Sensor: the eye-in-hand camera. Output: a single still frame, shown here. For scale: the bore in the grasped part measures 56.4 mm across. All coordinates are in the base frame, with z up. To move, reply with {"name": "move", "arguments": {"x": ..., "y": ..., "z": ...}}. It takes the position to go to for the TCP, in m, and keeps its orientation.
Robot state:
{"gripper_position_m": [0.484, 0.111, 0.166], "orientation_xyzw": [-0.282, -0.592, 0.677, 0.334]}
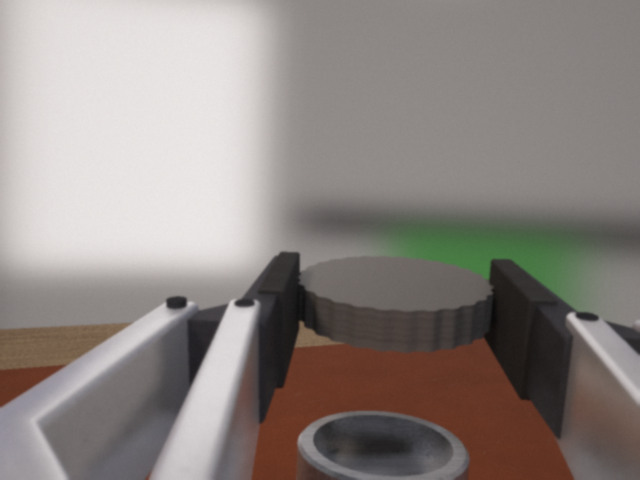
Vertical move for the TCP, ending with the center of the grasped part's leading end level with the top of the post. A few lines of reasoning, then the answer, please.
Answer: Now at [0.484, 0.111, 0.166]
Move by [0.000, 0.000, -0.042]
x: 0.484 + 0.000 = 0.484
y: 0.111 + 0.000 = 0.111
z: 0.166 - 0.042 = 0.124
=> {"name": "move", "arguments": {"x": 0.484, "y": 0.111, "z": 0.124}}
